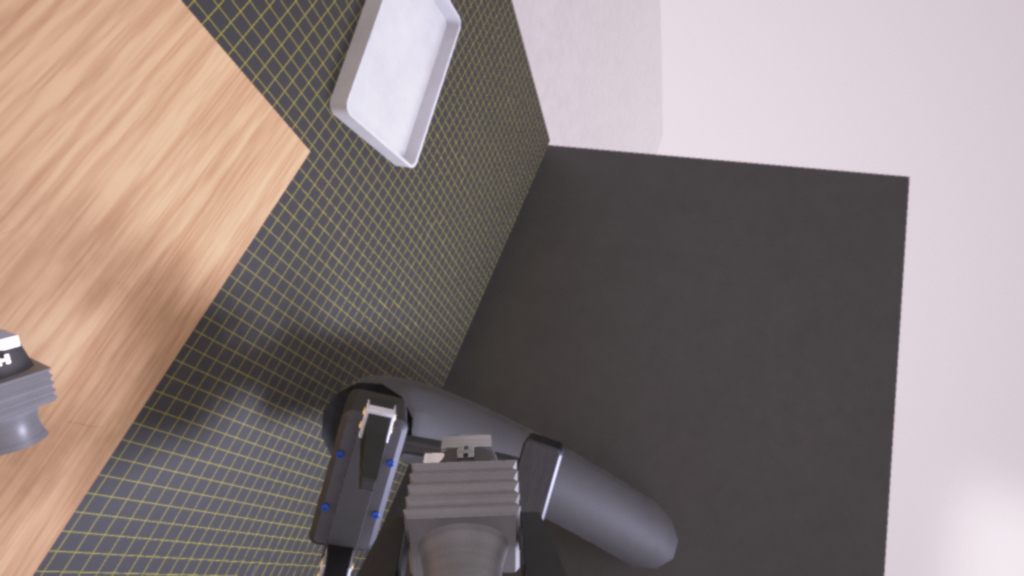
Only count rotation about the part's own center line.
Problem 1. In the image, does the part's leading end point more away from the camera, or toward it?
Away
